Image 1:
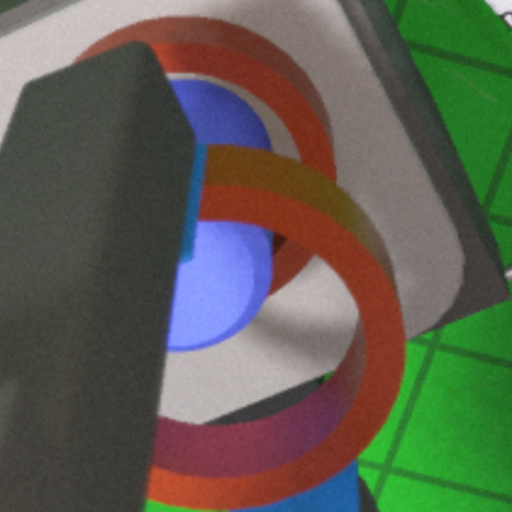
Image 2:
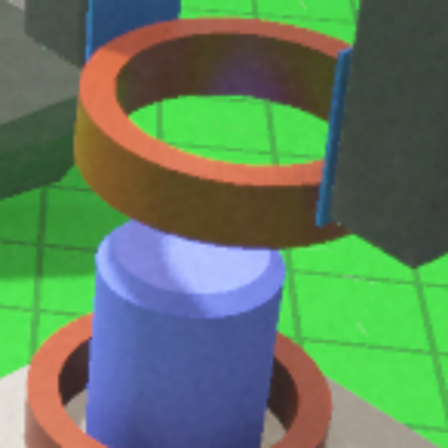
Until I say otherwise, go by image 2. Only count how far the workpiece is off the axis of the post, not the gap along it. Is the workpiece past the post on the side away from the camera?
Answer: Yes
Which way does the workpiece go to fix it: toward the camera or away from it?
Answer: Toward the camera, 4.5 mm.
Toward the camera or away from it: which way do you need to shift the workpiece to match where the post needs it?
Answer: Toward
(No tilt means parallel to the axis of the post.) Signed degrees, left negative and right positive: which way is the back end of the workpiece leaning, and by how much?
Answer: +2.2°
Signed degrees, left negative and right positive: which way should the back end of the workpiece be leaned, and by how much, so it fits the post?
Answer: -2.2°
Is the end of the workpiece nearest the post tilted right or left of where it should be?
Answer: left
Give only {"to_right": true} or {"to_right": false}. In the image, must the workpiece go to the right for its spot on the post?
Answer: {"to_right": false}
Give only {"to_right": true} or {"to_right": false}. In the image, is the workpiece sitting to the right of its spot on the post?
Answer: {"to_right": true}
